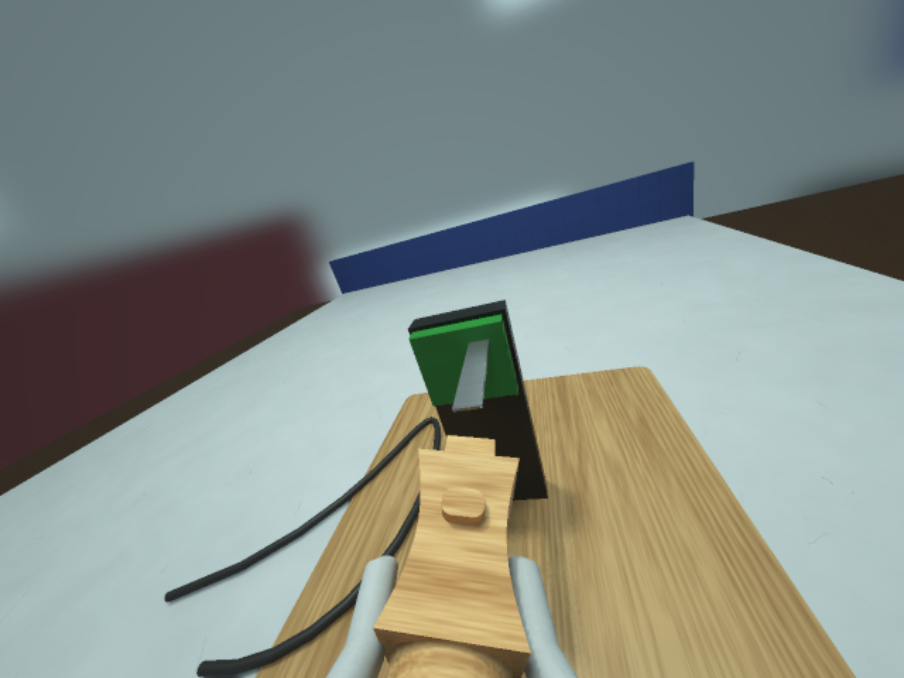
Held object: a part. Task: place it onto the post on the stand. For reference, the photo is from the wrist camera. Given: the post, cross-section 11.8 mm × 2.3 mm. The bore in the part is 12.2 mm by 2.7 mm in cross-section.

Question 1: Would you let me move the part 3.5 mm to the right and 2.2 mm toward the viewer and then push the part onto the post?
No. That move goes the wrong way. Swing the part's back end 3° to the left and 8° toward the viewer, pivoting on its leading end. Roll it 16° anticlockwise, as seen from its back end. Move the part 3.5 mm to the left and 2.2 mm toward the viewer. Then guide it straight on.
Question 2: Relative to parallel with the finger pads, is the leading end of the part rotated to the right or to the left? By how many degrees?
right, 7°
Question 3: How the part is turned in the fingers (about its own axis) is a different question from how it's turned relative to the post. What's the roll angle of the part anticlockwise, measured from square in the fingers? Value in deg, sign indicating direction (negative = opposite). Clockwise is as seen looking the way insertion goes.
1
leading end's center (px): (470, 443)
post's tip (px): (466, 408)
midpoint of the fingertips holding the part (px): (451, 565)
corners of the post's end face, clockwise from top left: (453, 409), (479, 405), (480, 408), (454, 411)
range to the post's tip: 12.8 cm
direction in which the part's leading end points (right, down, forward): [0.12, -0.55, 0.83]
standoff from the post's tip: 15.4 mm
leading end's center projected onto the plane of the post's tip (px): (475, 415)
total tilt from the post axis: 8°
